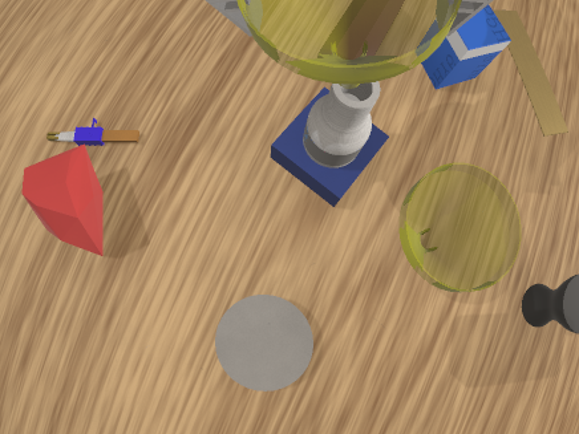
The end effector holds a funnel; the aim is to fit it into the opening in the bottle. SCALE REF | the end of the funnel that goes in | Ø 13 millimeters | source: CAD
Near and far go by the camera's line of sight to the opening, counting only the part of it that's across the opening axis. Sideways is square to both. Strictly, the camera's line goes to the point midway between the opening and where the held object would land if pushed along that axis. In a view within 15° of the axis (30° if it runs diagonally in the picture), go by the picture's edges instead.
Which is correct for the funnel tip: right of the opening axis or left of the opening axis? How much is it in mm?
Left, 4 mm

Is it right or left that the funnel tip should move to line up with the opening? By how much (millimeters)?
Right, 4 mm

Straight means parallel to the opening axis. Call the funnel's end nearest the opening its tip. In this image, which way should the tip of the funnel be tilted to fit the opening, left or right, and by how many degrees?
Left, 8.4 degrees

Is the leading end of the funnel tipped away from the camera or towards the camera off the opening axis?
Away

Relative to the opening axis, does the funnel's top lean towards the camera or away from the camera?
Towards

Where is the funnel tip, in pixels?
(349, 77)

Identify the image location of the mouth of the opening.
(356, 86)

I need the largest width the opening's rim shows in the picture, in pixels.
33 px

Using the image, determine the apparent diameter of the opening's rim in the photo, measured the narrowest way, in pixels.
28 px

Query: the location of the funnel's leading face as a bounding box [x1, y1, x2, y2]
[336, 66, 361, 88]

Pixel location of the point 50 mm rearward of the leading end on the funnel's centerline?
(349, 15)

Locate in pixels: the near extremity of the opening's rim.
(351, 99)

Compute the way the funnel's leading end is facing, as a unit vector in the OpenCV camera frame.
[0.00, 0.10, 1.00]

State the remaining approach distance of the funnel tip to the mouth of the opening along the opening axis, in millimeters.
6 mm

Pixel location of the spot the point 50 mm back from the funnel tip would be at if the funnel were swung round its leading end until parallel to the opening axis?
(381, 3)

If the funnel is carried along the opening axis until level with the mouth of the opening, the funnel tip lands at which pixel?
(346, 84)

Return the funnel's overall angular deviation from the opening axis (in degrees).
13.5 degrees
